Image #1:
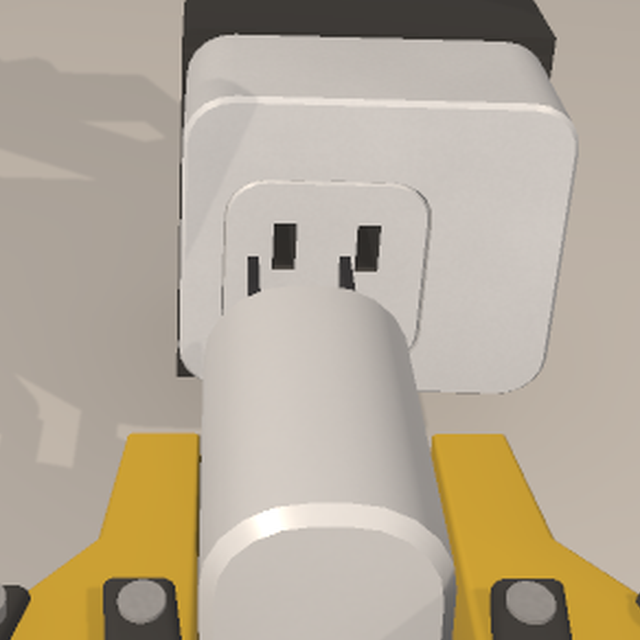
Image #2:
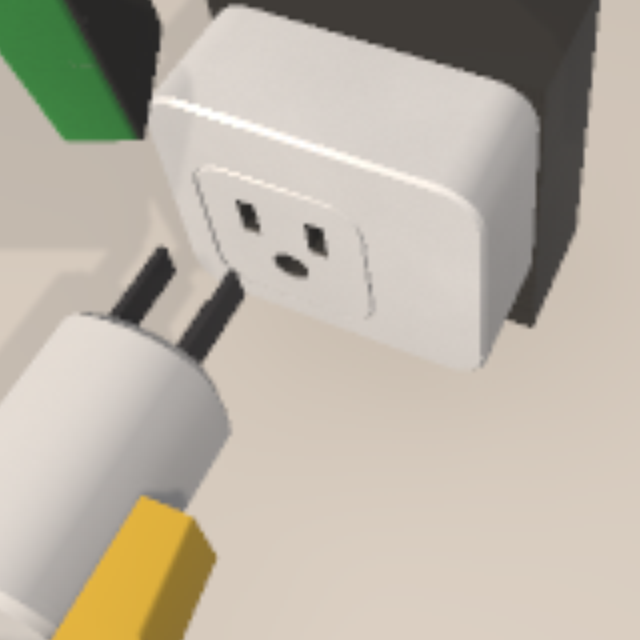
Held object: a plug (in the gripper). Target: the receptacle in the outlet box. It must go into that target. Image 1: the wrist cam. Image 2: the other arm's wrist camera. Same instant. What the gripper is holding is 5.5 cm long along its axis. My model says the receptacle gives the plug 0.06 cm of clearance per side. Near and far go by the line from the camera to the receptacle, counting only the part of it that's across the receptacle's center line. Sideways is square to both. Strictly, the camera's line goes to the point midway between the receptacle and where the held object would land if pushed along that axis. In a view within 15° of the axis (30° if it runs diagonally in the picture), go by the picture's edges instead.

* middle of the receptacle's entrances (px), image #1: [324, 276]
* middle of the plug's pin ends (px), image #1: [297, 304]
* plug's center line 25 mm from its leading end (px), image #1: [308, 426]
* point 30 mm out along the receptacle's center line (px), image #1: [340, 408]
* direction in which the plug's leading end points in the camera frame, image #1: [0.01, -0.39, 0.92]
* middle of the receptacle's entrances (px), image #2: [286, 246]
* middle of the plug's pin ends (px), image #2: [210, 287]
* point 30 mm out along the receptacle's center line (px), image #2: [192, 395]
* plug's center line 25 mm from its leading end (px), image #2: [121, 421]
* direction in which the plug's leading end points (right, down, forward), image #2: [0.38, -0.72, 0.58]
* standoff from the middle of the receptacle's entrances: 14.3 mm
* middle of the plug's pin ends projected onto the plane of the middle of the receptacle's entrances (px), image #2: [255, 220]
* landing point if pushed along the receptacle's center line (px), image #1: [292, 247]

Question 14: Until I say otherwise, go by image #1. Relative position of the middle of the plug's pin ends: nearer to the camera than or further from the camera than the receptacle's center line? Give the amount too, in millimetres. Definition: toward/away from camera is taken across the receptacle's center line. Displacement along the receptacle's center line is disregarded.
5.7 mm nearer

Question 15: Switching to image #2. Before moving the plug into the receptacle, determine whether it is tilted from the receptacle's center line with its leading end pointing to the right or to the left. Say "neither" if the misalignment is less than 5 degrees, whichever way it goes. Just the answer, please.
neither

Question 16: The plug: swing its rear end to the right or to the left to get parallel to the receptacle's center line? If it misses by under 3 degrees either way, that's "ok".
ok

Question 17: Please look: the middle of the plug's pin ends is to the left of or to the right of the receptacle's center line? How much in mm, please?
6.8 mm left

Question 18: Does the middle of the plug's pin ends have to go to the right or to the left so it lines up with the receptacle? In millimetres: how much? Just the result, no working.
6.8 mm right
